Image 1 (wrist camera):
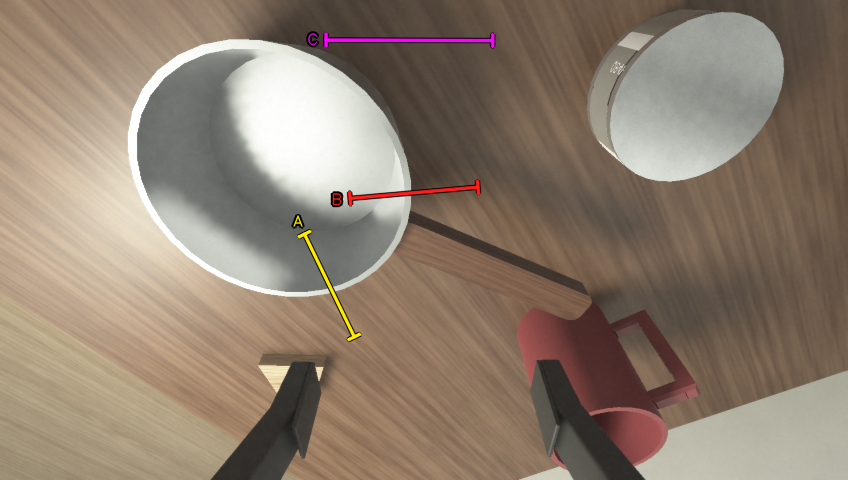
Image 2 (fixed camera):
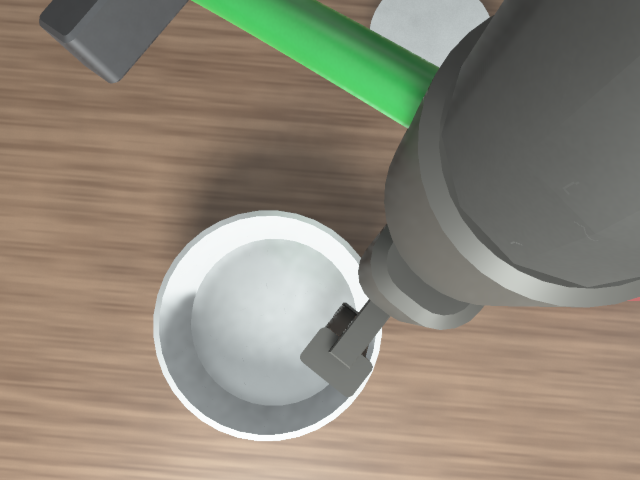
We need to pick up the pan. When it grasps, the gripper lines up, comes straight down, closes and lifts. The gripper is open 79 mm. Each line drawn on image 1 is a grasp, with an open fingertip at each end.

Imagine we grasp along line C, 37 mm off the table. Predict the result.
A finger hits the pan on the way in.
